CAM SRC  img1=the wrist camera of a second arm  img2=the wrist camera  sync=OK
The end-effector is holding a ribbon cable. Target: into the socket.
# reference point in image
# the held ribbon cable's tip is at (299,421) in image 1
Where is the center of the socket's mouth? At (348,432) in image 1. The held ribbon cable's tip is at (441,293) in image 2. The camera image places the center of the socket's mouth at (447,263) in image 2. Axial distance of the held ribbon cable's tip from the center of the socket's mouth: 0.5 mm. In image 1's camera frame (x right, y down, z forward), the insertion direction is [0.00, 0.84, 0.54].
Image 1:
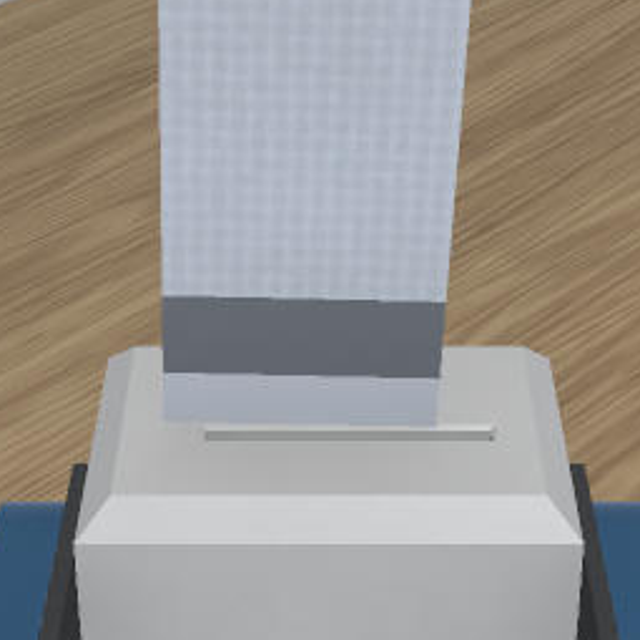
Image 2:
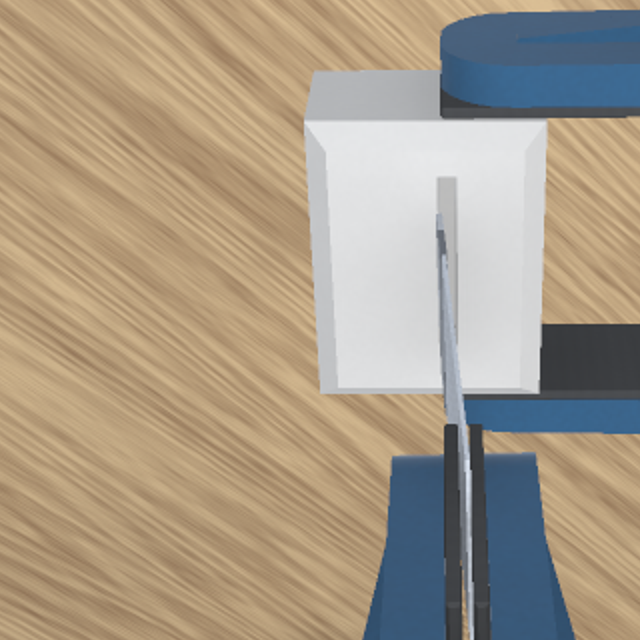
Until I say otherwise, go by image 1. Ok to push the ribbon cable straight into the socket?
No. Tilt the ribbon cable's rear end 2.1° left and 3.7° farther from the camera, pivoting on its leading end. Shift the ribbon cable 3.4 mm right and 0.7 mm closer to the camera. Then guide it straight in.
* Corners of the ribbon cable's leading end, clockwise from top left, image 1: (165,415), (433,421), (434,426), (165,421)
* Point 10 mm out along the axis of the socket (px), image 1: (349,303)
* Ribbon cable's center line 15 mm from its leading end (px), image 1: (306,230)
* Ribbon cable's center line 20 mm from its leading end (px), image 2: (451,387)
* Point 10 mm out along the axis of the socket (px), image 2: (446,310)
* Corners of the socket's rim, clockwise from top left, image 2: (439,179), (454,179), (455,342), (440,342)
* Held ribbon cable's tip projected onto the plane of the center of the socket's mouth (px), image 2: (441,291)
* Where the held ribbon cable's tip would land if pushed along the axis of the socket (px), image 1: (300,427)
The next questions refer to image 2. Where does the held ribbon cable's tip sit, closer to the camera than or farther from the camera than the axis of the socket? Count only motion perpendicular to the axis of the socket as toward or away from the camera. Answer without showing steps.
Farther
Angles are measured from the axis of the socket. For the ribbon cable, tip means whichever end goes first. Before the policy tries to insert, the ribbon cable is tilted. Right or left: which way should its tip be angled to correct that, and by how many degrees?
Right, 3.6 degrees
